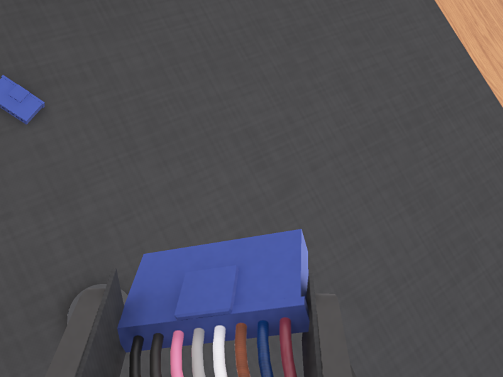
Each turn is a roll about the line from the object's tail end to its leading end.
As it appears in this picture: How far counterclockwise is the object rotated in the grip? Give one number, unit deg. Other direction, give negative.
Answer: 16.1

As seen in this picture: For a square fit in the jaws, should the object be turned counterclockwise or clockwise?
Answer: Clockwise

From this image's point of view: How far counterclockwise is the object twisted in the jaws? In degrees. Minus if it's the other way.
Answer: 16.1

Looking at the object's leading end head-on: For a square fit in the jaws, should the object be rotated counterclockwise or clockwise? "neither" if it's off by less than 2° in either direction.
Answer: Counterclockwise
